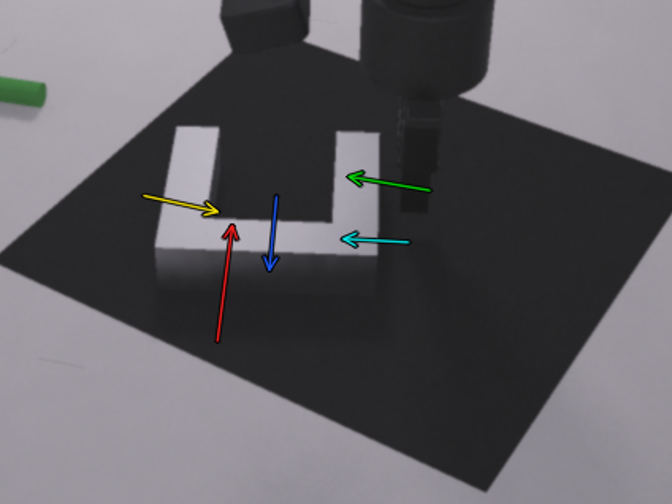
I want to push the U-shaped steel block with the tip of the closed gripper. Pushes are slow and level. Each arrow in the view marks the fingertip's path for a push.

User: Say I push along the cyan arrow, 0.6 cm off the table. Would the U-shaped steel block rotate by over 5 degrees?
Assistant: No
